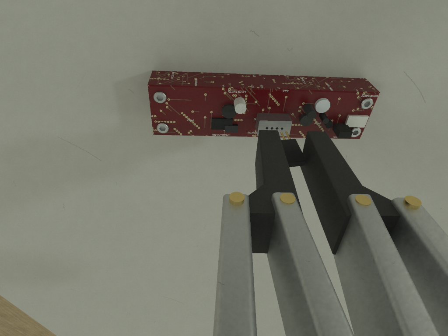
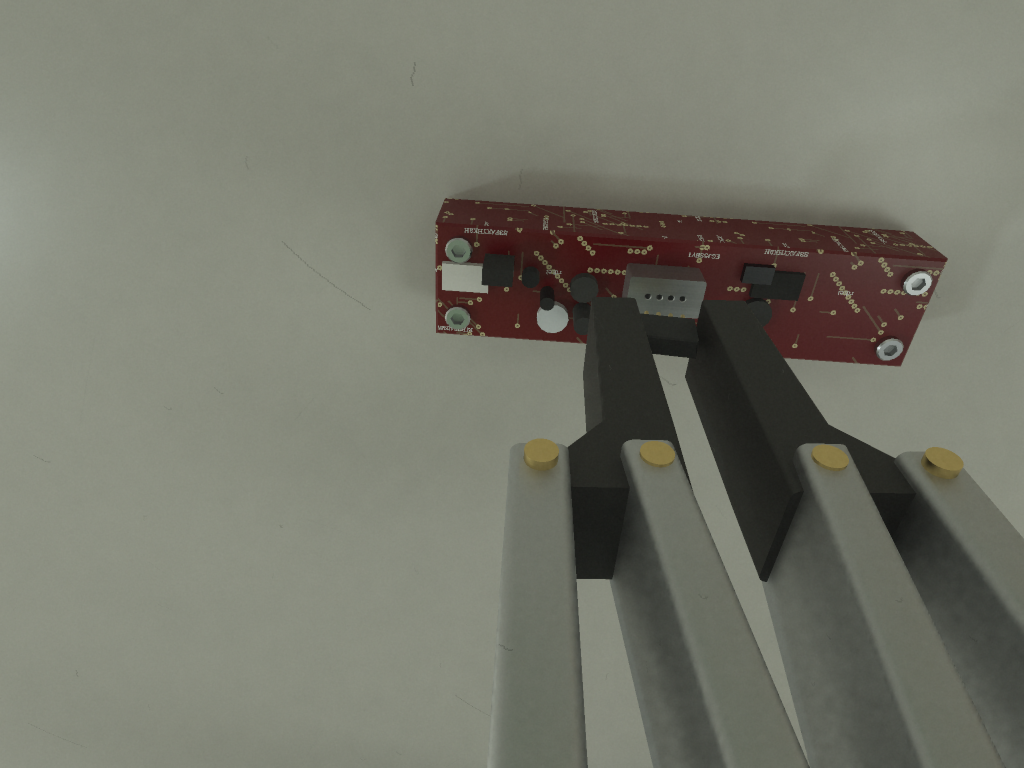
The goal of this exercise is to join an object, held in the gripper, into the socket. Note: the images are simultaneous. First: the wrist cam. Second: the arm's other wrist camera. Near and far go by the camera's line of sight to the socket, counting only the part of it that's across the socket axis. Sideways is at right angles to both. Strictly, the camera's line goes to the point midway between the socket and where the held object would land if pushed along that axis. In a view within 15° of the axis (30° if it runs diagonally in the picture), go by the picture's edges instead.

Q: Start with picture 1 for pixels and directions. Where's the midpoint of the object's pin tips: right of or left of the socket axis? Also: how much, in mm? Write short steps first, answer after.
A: Leading end at (278, 132), socket at (274, 128)
Gap along the axis ≈ 5.7 mm
Pushed straight in, it lands at (276, 126)
Its miss has a component of 2.6 px right
Scale that way ≈ 2.05 px/mm
Offset = 2.6 / 2.05 = 1.3 mm
Final answer: 1.3 mm right

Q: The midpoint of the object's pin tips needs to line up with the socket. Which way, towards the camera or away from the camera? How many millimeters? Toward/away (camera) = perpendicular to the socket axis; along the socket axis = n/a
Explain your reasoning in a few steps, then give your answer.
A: Picture 1: leading end at (278, 132), socket at (274, 128)
Picture 2: leading end at (664, 314), socket at (665, 297)
Let g be the gap along the axis, d the offset away from picture 1's camera, and s the offset to the right in picture 1
s ≈ 1.3 mm
In picture 1 it looks 2.5 mm out along the axis: 0.56 g + 0.83 d - 0.01 s = 2.5
In picture 2 it looks 3.3 mm out along the axis: 0.46 g - 0.89 d - 0.01 s = 3.3
Solving: g = 5.7 mm, d = -0.8 mm
Final answer: 0.8 mm away

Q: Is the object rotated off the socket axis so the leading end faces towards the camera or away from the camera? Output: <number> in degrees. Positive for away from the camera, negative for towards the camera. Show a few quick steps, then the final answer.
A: If it were straight, the object would be seen about 35° from end-on
It's seen about 48° from end-on
Its tail end leans 48 - 35 = 13° away from the camera, so its leading end points towards the camera
Final answer: -13

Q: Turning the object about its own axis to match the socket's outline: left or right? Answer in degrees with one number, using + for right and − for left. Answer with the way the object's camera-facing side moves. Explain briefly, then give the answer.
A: Across its leading end, its midline runs from (270, 133) to (287, 131)
Matched to the socket, that would run from (270, 133) to (287, 132)
So it's rolled about 1° left
Final answer: 1

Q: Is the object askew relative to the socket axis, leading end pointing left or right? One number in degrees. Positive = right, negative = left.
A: -4
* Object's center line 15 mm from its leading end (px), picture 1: (289, 155)
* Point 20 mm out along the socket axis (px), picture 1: (282, 152)
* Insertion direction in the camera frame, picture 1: [-0.05, -0.64, 0.77]
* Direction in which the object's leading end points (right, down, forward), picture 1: [-0.19, -0.75, 0.63]
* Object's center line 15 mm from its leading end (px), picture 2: (666, 337)
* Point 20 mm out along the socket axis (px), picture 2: (680, 342)
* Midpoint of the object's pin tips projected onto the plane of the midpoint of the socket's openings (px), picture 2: (660, 302)

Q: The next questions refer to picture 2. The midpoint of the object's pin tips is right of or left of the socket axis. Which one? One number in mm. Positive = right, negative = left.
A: -1.3
